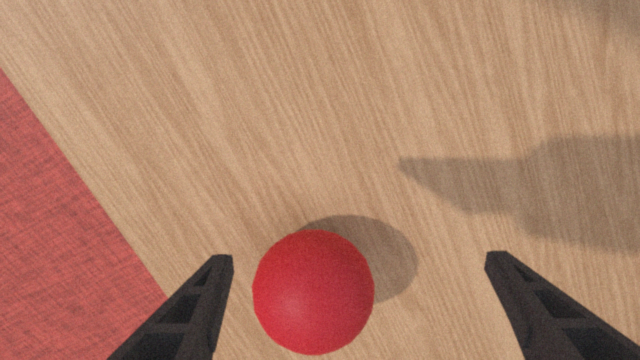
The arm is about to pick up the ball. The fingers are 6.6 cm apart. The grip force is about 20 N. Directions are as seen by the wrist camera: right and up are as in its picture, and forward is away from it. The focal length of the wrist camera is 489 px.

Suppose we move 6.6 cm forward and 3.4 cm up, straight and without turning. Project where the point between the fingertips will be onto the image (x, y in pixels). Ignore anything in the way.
[344, 149]

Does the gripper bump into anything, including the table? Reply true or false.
false

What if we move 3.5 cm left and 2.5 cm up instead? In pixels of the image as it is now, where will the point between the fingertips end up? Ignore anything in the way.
[224, 164]

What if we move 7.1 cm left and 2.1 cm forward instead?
[121, 250]

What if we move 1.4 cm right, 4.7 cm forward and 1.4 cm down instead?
[387, 278]

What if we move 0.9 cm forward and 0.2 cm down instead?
[356, 261]

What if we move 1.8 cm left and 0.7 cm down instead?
[288, 289]

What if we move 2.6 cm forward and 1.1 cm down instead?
[352, 281]

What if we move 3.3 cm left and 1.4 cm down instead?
[233, 314]
